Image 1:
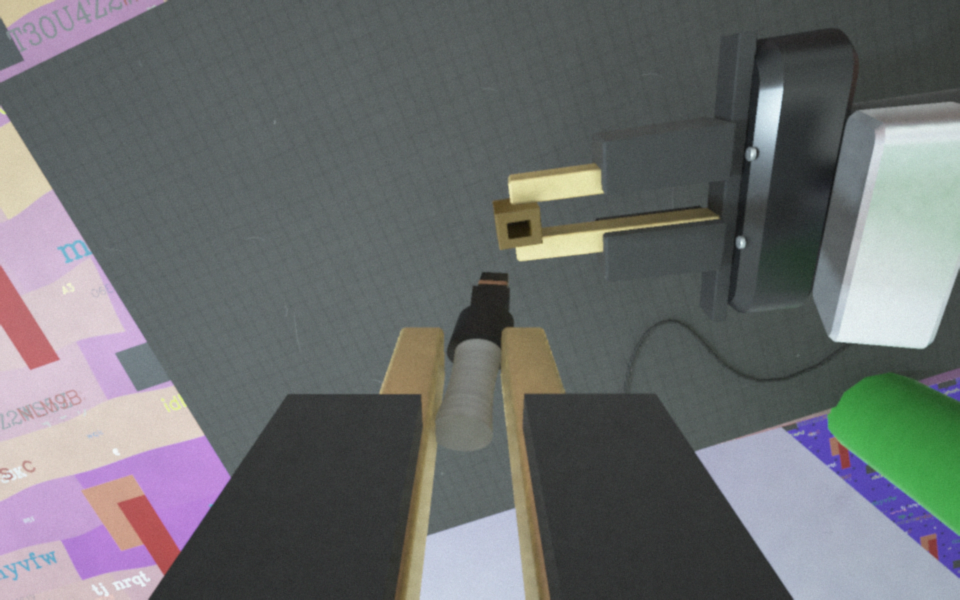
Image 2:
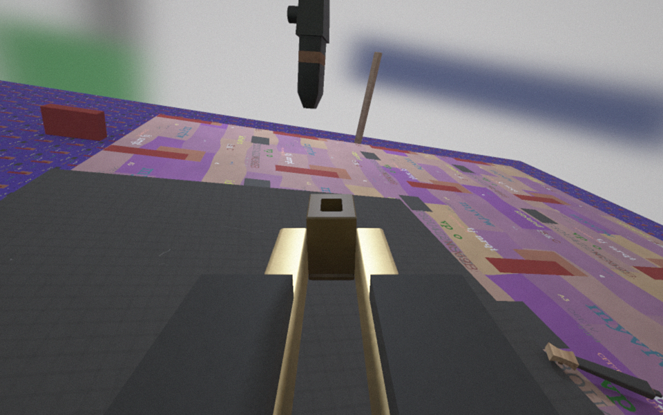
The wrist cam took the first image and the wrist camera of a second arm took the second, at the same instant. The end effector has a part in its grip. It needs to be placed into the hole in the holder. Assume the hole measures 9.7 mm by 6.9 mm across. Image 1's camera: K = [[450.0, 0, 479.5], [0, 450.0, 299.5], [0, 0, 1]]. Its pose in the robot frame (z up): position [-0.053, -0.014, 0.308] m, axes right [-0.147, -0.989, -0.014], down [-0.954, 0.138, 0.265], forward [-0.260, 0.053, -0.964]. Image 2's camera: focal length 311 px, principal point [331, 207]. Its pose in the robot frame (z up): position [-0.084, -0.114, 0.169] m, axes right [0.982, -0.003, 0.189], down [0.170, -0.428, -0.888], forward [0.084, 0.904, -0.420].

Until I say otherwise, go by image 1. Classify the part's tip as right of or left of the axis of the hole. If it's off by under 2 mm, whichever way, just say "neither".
left
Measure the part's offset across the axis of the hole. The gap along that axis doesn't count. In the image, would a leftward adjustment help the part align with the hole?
No
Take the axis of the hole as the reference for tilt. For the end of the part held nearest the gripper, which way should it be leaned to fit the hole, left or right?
right
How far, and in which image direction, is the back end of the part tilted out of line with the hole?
6.6° to the left
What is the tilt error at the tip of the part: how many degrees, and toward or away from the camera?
4.9° away from the camera
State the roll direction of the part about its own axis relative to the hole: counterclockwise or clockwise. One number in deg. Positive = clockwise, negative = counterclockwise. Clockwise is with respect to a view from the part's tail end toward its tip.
8.8
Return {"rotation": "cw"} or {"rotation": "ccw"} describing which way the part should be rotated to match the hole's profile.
{"rotation": "ccw"}
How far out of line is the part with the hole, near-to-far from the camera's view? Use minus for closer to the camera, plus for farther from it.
+5.5 mm
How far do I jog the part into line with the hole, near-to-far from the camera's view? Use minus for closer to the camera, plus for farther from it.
-5.5 mm
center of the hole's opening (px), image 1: [519, 229]
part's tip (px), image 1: [495, 276]
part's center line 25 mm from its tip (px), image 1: [489, 305]
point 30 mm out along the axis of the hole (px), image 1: [528, 256]
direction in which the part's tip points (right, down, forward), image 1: [0.11, -0.39, 0.92]
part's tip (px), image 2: [309, 108]
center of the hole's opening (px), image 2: [331, 204]
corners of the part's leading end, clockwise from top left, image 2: [303, 108], [306, 108], [316, 108], [313, 109]
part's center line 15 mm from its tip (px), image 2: [312, 55]
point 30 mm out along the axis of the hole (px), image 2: [331, 106]
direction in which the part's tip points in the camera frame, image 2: [-0.07, 0.94, 0.32]
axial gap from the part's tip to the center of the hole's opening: 27.7 mm
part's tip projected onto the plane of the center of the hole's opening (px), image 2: [312, 190]
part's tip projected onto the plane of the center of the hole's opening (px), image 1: [492, 249]
